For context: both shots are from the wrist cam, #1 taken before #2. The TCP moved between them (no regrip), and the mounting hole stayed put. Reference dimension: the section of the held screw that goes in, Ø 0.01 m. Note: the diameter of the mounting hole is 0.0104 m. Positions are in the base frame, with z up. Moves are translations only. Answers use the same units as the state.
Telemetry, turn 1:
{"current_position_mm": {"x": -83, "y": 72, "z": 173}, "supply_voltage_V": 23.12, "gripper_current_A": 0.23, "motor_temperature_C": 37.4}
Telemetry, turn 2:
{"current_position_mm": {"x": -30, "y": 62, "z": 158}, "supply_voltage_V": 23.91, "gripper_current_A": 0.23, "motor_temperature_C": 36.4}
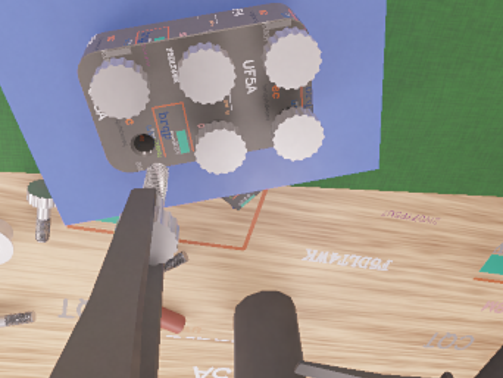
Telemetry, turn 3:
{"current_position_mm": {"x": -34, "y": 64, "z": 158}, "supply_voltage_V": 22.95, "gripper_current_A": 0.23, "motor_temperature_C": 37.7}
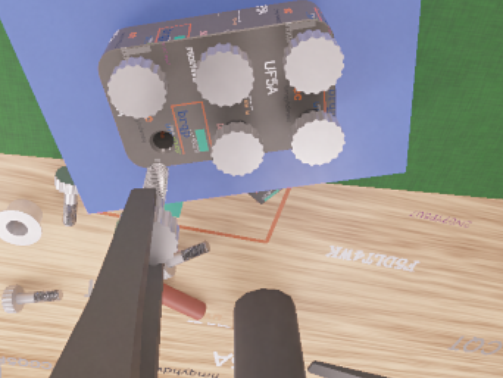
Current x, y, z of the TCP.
{"x": -34, "y": 64, "z": 158}

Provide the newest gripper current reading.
0.23 A

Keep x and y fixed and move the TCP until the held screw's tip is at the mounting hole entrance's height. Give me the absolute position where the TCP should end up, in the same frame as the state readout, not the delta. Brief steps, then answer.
Now at {"x": -34, "y": 64, "z": 158}
Move by {"x": 0, "y": 0, "z": -25}
x: -34 + 0 = -34
y: 64 + 0 = 64
z: 158 - 25 = 133
Answer: {"x": -34, "y": 64, "z": 133}
